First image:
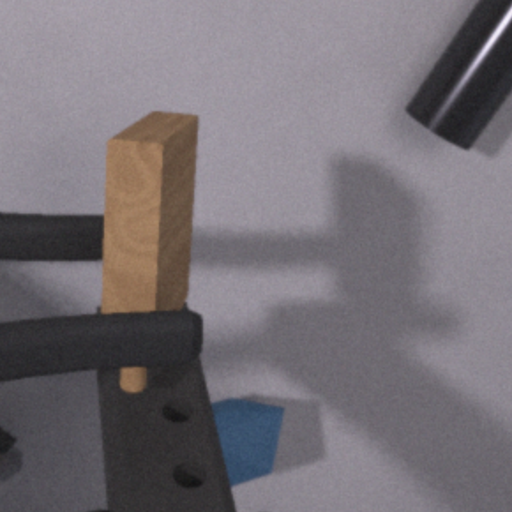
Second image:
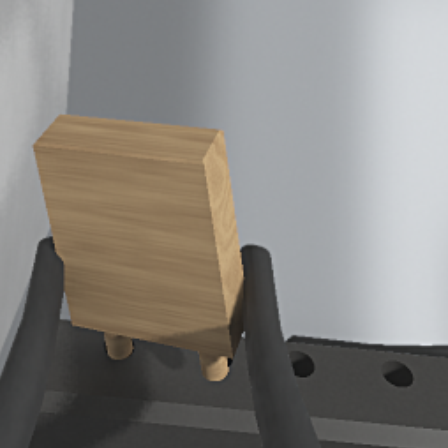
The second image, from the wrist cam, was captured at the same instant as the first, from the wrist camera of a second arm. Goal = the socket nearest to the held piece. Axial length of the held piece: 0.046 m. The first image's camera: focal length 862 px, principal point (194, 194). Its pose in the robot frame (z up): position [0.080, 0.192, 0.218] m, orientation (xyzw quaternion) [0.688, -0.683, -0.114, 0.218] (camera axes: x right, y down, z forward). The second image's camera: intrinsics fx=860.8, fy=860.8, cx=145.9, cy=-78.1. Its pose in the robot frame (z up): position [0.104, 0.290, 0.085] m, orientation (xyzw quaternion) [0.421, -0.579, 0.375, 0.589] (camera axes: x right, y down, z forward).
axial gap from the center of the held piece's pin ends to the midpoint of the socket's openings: 2.7 mm
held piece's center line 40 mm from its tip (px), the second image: (131, 167)
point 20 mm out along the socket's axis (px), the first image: (175, 291)
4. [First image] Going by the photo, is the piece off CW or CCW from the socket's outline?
It's off 21° CW.
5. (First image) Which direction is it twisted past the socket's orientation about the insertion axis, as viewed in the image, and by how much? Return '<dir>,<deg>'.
clockwise,21
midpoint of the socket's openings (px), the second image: (168, 350)
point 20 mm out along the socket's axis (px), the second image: (180, 264)
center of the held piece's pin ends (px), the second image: (166, 362)
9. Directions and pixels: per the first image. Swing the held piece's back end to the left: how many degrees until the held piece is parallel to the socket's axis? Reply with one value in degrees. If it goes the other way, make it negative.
1
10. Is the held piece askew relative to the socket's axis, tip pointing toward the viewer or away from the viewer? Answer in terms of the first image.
toward
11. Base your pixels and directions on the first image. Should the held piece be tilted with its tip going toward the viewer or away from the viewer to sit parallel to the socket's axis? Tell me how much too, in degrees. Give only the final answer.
away, 14°
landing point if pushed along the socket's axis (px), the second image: (165, 373)
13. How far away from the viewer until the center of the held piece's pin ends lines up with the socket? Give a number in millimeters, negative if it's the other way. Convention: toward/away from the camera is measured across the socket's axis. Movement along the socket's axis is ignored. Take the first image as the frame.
0.2
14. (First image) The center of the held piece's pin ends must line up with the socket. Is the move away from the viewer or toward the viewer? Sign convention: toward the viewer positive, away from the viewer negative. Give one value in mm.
-0.2
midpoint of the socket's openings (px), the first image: (171, 377)
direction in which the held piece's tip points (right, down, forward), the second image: [0.15, 0.94, 0.31]
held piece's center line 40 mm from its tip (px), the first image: (155, 158)
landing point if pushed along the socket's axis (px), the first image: (145, 377)
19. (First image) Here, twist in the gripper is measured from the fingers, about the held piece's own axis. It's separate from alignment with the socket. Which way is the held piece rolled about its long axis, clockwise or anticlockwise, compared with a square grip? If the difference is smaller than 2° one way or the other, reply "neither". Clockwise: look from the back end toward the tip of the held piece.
clockwise
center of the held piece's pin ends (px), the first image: (145, 366)
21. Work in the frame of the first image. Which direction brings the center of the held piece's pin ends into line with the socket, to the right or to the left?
right
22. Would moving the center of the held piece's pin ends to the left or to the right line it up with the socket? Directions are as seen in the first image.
right
